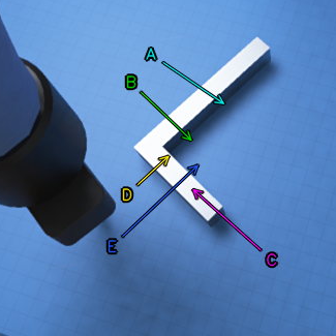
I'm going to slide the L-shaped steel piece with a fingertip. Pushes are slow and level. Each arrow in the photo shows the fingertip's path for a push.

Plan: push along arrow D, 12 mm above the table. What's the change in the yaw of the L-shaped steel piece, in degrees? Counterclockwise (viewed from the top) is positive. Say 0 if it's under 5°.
0
